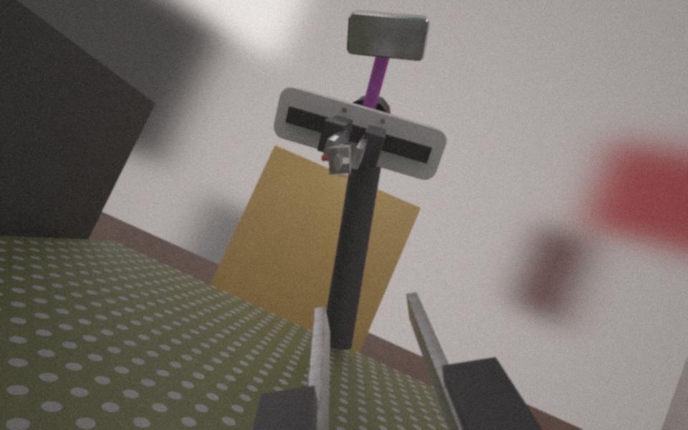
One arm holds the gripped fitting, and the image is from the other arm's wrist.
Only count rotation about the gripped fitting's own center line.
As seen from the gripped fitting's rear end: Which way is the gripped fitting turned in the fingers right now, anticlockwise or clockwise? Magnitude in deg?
18° clockwise
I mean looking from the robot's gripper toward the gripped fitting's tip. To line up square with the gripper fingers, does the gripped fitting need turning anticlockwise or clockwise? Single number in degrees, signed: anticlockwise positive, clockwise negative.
18
